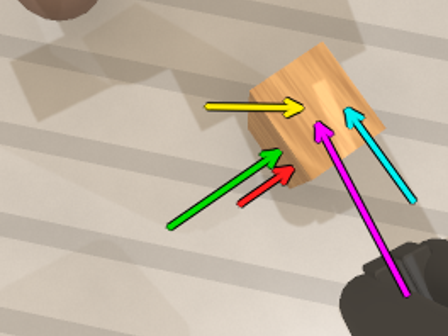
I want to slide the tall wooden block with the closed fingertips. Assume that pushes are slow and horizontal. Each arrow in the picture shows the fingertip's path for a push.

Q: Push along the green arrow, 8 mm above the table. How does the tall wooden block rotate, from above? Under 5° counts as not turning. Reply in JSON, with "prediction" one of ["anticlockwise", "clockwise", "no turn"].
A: {"prediction": "no turn"}
